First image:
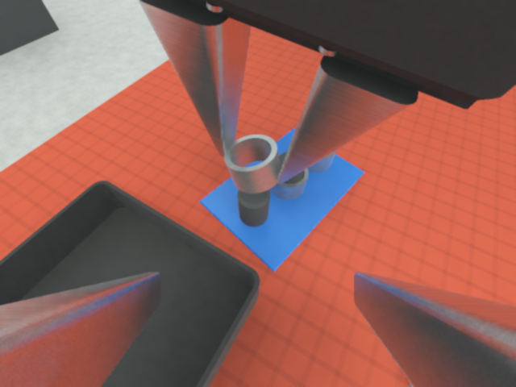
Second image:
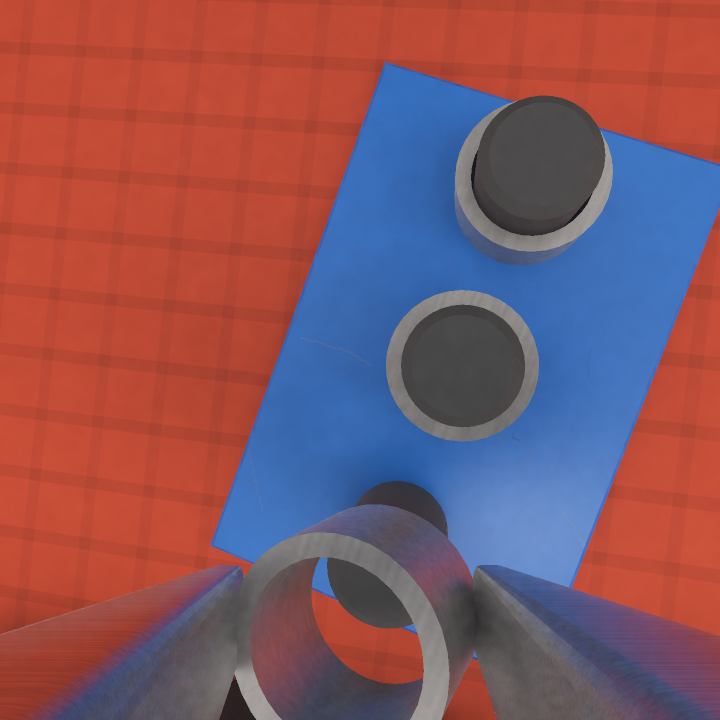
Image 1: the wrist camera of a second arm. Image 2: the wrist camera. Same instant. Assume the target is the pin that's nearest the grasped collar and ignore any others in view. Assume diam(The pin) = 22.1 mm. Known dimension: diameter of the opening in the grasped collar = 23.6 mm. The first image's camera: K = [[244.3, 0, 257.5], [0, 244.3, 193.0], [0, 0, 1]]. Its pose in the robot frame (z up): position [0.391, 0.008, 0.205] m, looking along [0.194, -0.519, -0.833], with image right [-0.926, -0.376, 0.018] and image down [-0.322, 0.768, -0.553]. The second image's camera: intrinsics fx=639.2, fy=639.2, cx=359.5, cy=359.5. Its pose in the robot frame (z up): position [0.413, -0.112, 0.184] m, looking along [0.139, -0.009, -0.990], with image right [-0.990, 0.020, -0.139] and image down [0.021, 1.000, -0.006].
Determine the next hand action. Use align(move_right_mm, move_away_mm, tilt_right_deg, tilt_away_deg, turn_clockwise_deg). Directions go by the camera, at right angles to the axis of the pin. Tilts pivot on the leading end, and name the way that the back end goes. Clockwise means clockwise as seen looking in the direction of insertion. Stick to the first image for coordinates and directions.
align(-1.8, -0.7, 13, -6, 0)
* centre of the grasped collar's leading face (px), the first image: (257, 174)
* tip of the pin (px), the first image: (253, 192)
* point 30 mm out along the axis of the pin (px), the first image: (254, 163)
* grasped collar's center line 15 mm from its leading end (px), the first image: (251, 156)
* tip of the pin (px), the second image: (385, 571)
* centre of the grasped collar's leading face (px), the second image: (382, 603)
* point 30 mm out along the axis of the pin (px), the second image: (362, 644)
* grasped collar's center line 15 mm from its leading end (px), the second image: (342, 642)
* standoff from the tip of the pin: 18.8 mm
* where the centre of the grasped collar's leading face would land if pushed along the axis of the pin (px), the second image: (393, 564)
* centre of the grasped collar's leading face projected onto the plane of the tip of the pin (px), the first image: (256, 192)
